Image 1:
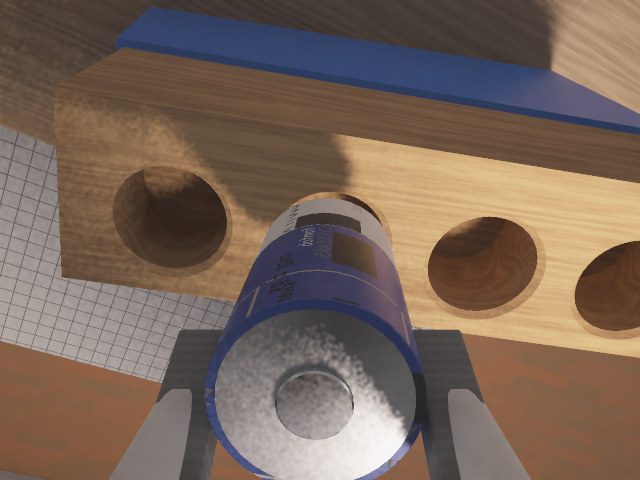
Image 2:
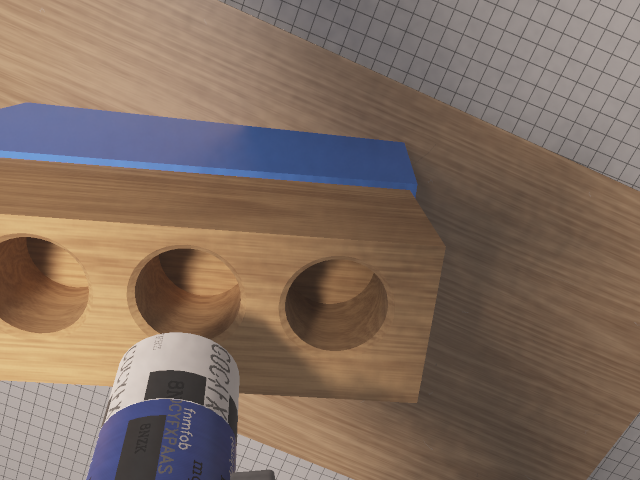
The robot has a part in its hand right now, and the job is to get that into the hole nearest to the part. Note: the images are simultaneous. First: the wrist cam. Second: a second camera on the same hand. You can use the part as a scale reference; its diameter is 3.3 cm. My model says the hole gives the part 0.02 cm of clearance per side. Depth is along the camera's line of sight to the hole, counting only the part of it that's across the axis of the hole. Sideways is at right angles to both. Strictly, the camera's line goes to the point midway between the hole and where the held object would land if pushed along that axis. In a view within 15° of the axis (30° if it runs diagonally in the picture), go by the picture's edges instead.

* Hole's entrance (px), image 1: [329, 246]
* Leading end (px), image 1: [326, 262]
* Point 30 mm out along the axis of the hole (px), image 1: [331, 303]
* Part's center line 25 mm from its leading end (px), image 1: [323, 303]
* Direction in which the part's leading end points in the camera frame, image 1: [0.04, -0.30, 0.95]
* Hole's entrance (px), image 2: [186, 299]
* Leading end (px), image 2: [179, 377]
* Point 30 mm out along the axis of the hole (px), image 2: [167, 351]
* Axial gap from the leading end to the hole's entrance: 27.3 mm
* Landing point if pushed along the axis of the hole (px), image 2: [195, 327]
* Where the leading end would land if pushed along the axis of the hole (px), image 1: [325, 215]
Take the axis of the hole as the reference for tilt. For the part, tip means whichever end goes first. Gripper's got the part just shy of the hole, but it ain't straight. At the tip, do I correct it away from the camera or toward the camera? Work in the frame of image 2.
Away
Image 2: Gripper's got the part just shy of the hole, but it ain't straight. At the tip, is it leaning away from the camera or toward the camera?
Toward
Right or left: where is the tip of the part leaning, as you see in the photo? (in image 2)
left
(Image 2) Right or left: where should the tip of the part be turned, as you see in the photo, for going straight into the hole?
right
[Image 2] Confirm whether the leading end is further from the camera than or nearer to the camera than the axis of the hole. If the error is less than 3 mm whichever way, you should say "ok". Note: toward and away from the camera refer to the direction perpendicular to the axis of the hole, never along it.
Further
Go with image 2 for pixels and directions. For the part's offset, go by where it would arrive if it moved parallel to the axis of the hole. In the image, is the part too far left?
No
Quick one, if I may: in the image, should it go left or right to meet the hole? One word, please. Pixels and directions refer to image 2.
left
